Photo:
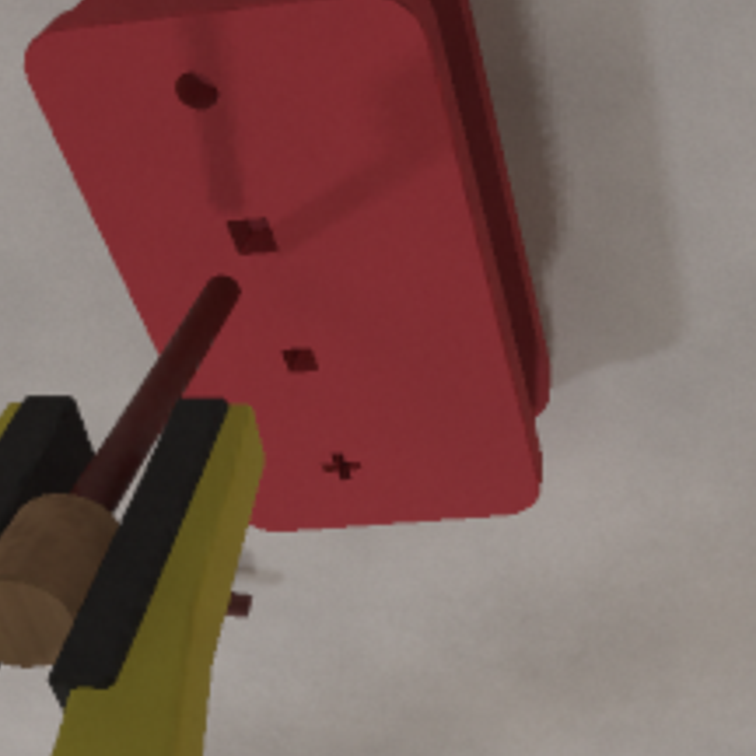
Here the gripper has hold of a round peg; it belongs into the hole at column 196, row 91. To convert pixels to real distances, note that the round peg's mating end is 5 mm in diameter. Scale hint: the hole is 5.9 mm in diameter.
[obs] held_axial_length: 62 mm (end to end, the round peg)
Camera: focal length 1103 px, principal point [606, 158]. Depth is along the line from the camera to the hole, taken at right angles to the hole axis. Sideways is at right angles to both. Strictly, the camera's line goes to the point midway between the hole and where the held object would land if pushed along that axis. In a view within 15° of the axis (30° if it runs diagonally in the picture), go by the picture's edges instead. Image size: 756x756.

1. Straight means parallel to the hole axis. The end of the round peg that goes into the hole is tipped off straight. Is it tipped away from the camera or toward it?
away

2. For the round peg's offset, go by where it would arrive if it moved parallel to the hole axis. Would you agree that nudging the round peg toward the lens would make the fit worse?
No

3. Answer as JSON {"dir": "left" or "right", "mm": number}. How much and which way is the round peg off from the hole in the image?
{"dir": "right", "mm": 16.5}

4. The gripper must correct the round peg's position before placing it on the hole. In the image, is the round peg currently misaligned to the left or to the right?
To the right
